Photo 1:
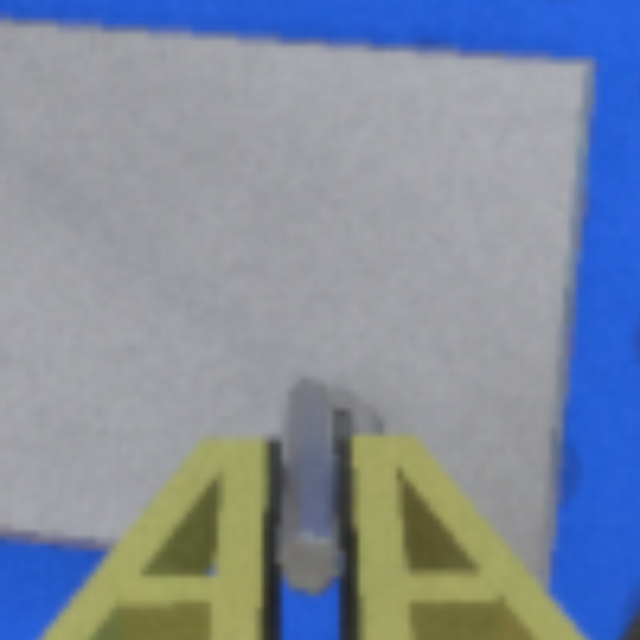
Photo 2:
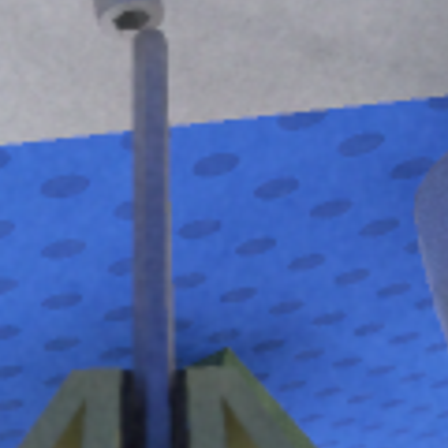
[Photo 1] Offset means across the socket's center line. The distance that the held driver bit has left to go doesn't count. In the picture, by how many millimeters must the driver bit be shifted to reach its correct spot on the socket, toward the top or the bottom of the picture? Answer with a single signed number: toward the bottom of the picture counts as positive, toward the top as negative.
+2.4 mm

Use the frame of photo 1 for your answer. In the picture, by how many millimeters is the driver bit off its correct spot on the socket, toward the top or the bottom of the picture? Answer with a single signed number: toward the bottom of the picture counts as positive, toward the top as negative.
-2.4 mm

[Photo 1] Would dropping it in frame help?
Yes

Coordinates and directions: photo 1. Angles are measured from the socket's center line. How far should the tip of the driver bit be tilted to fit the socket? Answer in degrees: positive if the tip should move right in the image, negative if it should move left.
+10°

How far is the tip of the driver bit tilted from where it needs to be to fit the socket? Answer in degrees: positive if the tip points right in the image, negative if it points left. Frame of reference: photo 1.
-10°

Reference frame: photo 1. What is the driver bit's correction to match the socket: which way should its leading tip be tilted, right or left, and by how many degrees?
Right, 10 degrees

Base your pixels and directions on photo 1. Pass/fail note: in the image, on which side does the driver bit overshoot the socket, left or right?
Left

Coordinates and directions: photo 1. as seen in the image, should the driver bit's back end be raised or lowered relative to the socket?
it should be raised.

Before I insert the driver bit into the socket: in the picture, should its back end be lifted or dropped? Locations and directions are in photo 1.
Lifted
